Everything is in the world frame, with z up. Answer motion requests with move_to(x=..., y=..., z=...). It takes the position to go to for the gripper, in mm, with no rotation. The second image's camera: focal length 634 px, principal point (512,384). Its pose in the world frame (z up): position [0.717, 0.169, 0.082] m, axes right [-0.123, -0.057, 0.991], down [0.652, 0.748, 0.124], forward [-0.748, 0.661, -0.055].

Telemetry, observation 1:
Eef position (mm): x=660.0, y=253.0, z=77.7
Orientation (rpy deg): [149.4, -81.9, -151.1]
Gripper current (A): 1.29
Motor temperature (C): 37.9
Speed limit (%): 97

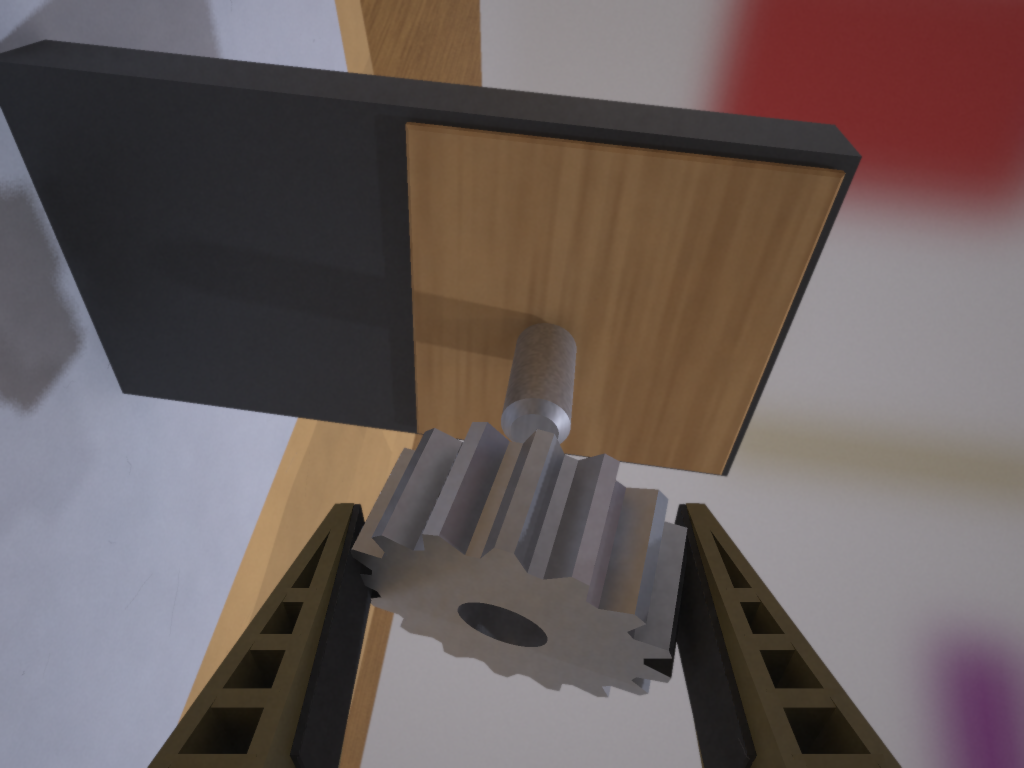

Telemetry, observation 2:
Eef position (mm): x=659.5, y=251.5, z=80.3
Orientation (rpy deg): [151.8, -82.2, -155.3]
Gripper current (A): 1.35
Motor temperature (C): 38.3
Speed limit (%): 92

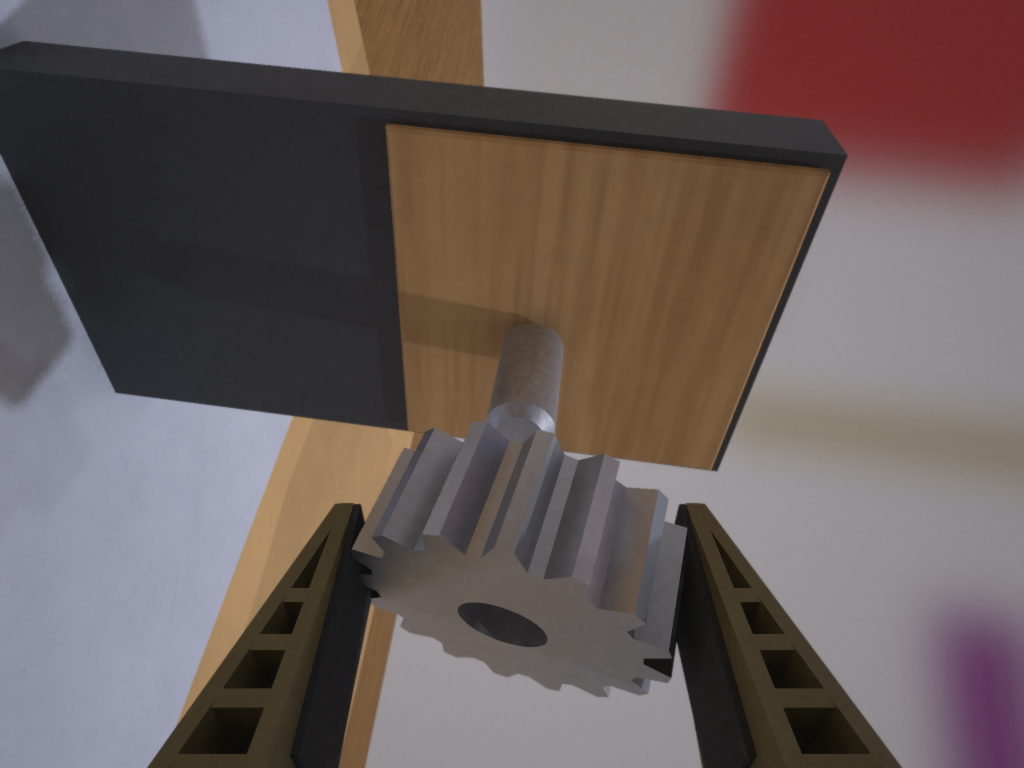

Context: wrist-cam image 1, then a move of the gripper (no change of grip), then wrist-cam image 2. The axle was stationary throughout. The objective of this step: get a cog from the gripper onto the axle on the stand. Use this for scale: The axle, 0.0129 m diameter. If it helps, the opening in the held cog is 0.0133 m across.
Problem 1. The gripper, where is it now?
x=659.5, y=251.5, z=80.3
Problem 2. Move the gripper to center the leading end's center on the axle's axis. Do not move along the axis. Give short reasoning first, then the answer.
Now at x=659.5, y=251.5, z=80.3
Move by x=0.0, y=1.0, z=-4.9
x: 659.5 + 0.0 = 659.5
y: 251.5 + 1.0 = 252.5
z: 80.3 - 4.9 = 75.4
Answer: move_to(x=659.5, y=252.5, z=75.4)
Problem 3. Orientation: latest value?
[151.8, -82.2, -155.3]
